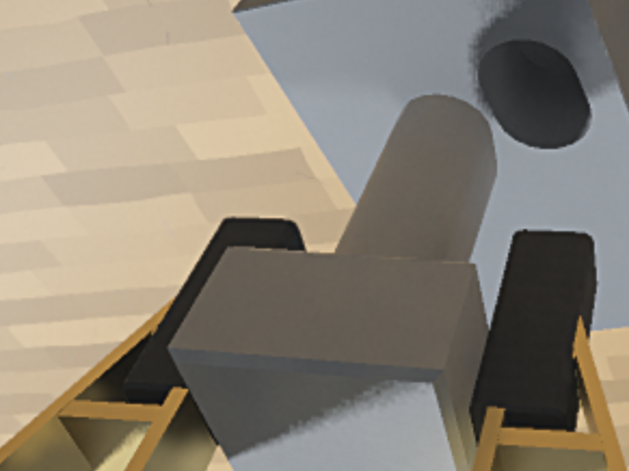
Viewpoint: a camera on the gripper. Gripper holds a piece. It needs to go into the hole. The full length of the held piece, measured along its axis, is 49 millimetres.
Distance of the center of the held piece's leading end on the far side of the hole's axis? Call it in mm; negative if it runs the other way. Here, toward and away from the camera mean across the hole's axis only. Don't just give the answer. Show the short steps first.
Tip at (450, 142), hole at (535, 96)
Gap along the axis ≈ 7.5 mm
Pushed straight in, it lands at (461, 111)
Its miss has a component of 35.0 px away from the camera
Scale that way ≈ 4.62 px/mm
Offset = 35.0 / 4.62 = 7.6 mm
=> 7.6
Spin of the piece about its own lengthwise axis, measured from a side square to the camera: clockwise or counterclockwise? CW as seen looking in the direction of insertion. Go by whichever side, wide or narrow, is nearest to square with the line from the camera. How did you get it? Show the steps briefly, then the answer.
Across its tip, its midline runs from (409, 140) to (491, 145)
Square to the camera, that would run from (410, 128) to (489, 157)
So it's rolled about 24° counterclockwise
=> counterclockwise
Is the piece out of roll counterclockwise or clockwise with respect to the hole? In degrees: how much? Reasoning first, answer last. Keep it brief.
Across its tip, its midline runs from (409, 140) to (491, 145)
Matched to the hole, that would run from (412, 148) to (488, 137)
So it's rolled about 15° clockwise
=> 15° clockwise
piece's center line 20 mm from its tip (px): (410, 243)
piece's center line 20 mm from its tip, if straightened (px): (413, 242)
